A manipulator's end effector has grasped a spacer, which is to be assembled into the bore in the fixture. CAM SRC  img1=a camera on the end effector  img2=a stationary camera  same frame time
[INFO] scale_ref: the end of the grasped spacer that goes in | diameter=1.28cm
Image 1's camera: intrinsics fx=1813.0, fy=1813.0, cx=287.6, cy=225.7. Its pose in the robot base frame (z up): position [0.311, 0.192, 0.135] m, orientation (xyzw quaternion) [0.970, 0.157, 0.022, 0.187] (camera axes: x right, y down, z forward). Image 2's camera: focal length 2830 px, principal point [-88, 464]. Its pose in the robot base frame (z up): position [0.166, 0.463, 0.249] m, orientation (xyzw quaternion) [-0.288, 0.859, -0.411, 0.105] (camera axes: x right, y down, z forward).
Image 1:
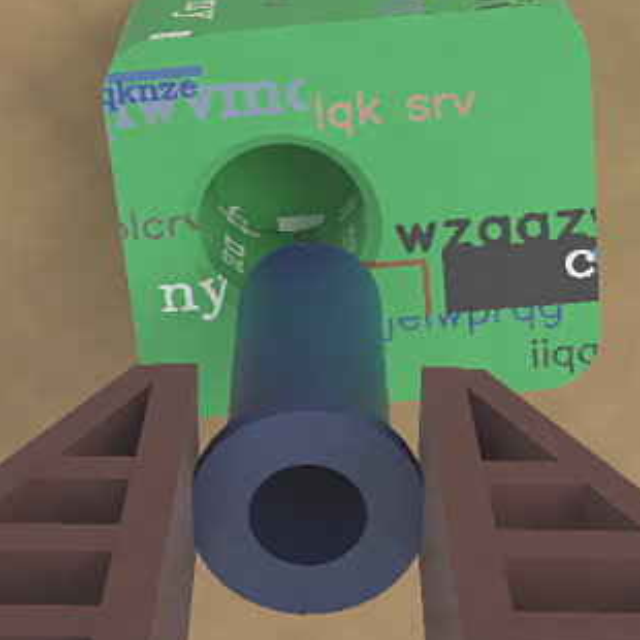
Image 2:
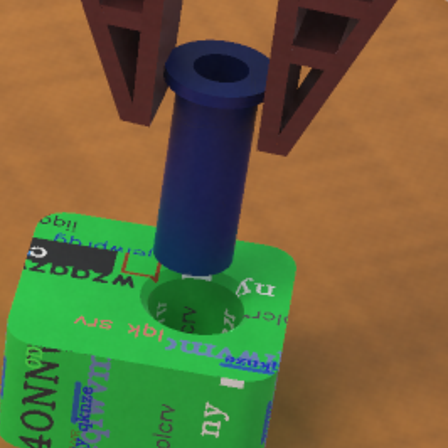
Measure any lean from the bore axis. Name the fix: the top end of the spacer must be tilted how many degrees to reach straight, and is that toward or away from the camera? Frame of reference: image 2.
2 degrees toward the camera

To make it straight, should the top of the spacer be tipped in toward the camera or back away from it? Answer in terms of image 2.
It should be tipped 2 degrees in toward the camera.

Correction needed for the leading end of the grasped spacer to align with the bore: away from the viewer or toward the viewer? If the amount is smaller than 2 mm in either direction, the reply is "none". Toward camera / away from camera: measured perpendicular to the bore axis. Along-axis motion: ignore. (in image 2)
toward

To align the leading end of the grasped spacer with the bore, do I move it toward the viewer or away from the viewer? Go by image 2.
toward

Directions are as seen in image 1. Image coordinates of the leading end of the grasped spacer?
[309, 307]

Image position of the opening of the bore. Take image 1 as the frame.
[282, 229]

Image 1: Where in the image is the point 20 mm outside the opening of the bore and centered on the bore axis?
[277, 321]

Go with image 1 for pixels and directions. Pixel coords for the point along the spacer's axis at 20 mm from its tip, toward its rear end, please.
[308, 419]

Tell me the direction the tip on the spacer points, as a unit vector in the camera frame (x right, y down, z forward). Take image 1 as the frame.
[0.02, -0.40, 0.92]

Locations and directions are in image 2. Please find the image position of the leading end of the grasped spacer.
[192, 253]

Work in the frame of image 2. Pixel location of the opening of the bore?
[196, 300]

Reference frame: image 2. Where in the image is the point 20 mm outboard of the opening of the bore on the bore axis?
[212, 196]

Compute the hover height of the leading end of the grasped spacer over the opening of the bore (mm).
5

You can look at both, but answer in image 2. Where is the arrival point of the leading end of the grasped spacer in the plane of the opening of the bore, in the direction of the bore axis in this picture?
[189, 277]

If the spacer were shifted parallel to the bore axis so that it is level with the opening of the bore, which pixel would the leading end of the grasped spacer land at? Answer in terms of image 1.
[310, 286]
